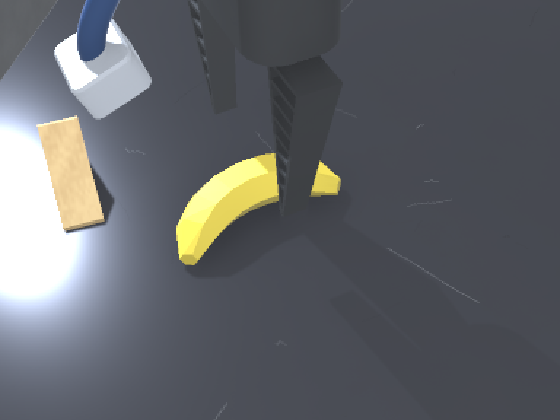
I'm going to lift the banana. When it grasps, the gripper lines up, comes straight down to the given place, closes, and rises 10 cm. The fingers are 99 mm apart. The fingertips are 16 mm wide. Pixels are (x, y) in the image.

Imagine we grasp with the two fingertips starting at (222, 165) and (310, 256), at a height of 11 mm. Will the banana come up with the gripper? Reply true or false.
true
